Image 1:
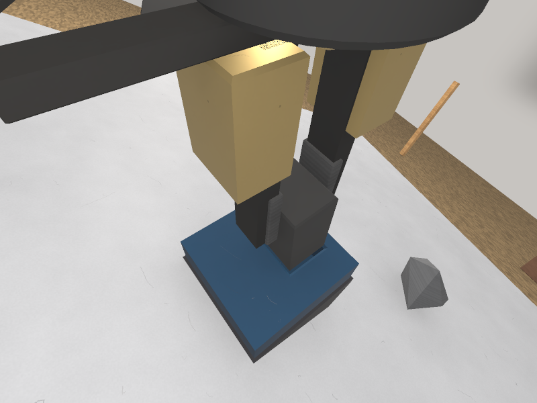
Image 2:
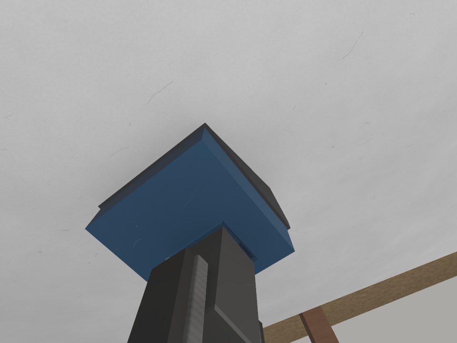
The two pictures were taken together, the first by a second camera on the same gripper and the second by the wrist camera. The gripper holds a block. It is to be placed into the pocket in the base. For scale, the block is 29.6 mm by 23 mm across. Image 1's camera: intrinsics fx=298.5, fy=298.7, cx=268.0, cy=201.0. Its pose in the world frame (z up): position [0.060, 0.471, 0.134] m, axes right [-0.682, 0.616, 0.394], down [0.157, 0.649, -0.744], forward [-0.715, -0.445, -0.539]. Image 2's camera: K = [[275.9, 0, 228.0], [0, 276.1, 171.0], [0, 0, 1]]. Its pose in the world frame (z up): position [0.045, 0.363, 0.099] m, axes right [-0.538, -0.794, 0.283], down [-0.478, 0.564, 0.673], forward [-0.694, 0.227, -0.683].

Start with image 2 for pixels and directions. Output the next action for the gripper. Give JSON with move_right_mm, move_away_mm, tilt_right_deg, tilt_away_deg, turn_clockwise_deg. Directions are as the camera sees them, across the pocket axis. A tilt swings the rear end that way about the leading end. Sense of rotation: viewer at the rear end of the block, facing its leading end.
{"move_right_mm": -0.2, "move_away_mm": 0.2, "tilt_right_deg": 3, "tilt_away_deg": 4, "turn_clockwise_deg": -1}
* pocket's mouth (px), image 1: (288, 238)
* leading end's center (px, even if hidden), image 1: (288, 237)
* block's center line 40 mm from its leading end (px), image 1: (292, 193)
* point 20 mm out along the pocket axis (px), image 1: (292, 218)
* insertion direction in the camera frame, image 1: [-0.05, 0.60, 0.80]
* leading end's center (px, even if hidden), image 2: (212, 260)
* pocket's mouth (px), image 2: (211, 259)
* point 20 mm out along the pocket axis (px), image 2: (209, 294)
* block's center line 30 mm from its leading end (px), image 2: (204, 315)
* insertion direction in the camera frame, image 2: [-0.01, -0.39, 0.92]
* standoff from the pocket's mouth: 1.0 mm
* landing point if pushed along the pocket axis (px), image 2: (212, 258)
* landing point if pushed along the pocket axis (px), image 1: (288, 238)
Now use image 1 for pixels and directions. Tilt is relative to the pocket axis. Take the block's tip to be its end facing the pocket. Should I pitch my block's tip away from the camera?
No.
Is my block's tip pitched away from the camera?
Yes.
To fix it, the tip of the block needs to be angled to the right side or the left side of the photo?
It needs to be angled to the left side.
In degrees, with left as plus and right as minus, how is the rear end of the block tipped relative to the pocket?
+3°
